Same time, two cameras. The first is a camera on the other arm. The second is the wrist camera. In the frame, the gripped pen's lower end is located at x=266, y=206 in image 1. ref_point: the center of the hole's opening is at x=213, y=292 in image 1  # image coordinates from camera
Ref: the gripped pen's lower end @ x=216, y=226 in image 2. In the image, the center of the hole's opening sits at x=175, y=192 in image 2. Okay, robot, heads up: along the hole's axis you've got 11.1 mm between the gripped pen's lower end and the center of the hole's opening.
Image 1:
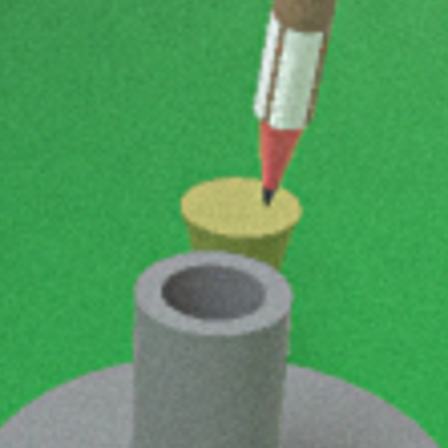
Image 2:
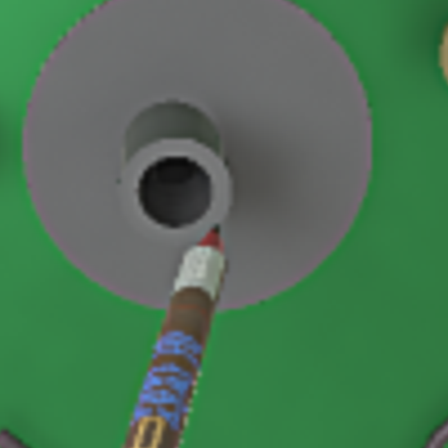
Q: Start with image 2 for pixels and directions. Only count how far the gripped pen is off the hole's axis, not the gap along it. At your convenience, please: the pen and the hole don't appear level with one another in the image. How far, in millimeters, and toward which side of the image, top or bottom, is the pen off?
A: Toward the bottom, 4.0 mm
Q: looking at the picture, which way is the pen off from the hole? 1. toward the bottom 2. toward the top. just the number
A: 1
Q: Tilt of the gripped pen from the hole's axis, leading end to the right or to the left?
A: Right
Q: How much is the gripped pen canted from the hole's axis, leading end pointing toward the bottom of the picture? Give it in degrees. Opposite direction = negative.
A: -9
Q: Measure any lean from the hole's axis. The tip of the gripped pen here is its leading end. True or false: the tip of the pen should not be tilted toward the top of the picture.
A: True
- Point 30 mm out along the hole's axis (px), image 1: x=223, y=97
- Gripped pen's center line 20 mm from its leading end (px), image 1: x=287, y=94
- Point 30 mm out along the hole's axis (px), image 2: x=179, y=232
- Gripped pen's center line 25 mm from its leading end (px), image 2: x=199, y=285
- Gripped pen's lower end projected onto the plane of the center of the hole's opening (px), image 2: x=213, y=211
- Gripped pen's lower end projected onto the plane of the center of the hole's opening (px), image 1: x=261, y=274
